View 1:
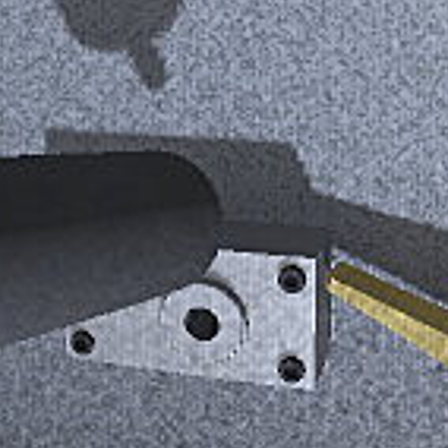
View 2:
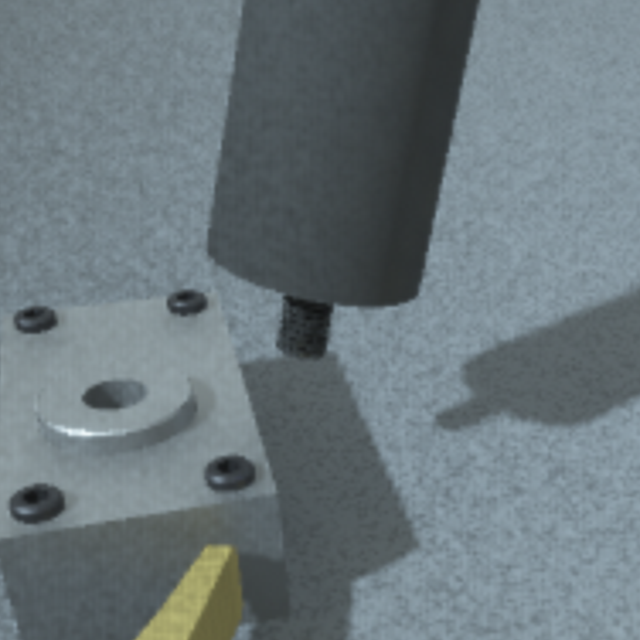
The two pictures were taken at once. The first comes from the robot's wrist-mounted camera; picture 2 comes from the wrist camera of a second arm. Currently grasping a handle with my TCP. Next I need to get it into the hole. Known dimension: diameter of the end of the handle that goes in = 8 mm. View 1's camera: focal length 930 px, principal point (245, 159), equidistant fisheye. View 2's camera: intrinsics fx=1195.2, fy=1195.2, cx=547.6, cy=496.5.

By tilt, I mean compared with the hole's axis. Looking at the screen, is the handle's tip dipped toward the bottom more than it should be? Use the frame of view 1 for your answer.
Yes
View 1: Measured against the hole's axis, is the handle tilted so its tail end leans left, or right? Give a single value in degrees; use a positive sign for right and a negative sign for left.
-3
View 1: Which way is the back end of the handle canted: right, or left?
It's canted left.
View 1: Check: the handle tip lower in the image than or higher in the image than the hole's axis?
higher
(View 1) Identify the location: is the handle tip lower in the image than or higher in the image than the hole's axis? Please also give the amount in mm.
28.0 mm higher
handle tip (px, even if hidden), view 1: (178, 218)
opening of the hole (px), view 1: (201, 324)
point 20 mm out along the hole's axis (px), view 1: (174, 360)
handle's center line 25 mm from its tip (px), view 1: (134, 226)
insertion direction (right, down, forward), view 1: [0.27, -0.27, 0.92]
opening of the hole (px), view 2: (115, 394)
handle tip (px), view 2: (300, 350)
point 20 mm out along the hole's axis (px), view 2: (90, 267)
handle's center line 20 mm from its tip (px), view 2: (322, 227)
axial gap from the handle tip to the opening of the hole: 1.1 mm
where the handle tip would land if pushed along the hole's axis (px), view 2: (300, 356)
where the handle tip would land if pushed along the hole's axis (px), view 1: (180, 216)
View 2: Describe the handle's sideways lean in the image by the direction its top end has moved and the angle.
Right, 15°
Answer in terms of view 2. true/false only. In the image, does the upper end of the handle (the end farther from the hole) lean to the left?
false
